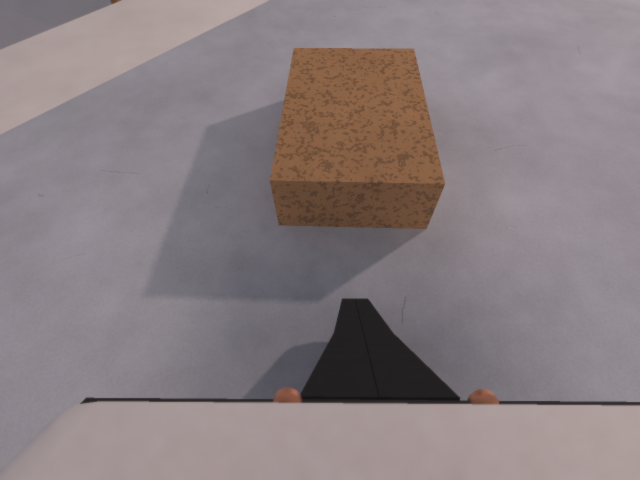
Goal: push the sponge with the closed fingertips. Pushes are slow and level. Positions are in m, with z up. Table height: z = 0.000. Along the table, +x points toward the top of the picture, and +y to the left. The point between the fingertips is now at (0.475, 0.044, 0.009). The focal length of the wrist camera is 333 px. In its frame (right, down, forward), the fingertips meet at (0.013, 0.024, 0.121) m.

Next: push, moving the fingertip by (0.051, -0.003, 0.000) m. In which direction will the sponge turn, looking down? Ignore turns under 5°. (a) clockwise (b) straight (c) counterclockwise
b
